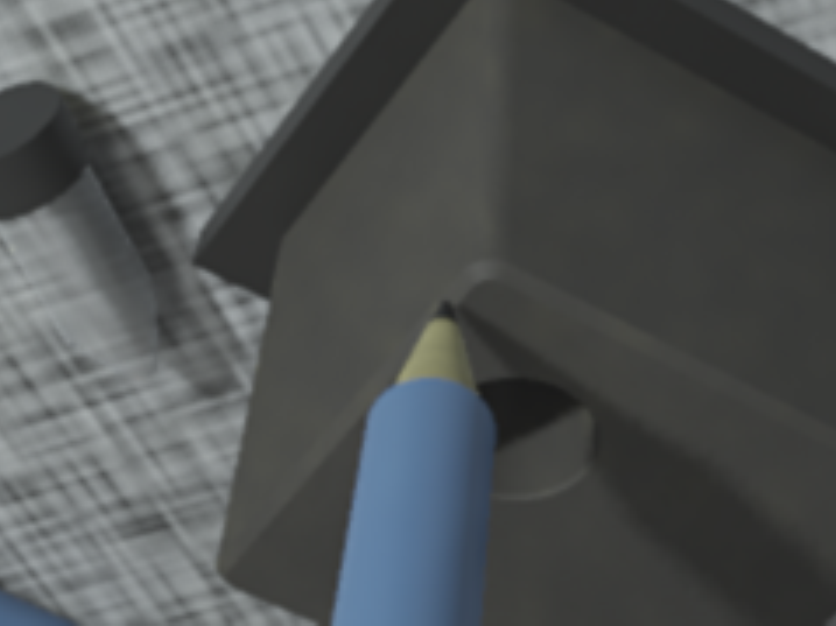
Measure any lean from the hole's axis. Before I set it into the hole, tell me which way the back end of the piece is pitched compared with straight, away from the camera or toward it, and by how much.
Toward the camera by 8°

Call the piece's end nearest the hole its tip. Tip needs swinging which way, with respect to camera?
Toward the camera.

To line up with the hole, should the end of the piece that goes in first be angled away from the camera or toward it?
toward

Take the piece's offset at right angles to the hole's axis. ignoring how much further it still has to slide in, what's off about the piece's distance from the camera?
it's too close

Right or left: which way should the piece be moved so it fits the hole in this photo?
right

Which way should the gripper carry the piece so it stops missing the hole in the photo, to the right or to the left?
It should carry it to the right.
